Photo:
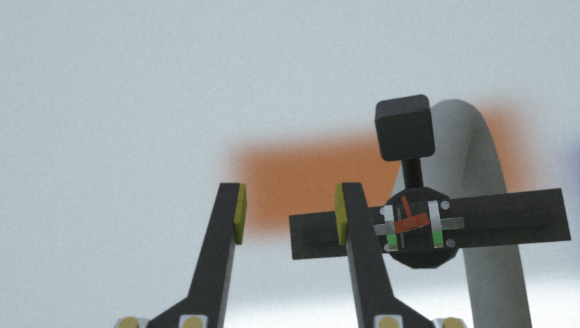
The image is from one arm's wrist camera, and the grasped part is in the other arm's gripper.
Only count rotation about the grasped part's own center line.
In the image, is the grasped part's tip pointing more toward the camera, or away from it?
toward
